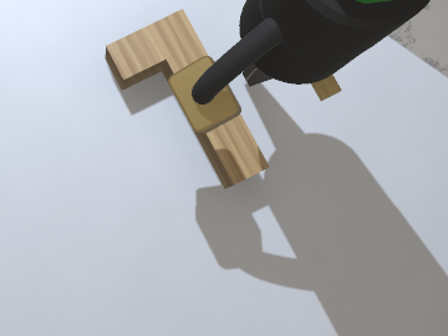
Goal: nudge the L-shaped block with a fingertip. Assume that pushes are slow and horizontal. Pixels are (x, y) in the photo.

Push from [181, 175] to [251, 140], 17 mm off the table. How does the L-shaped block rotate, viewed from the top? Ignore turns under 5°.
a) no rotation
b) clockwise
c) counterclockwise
c
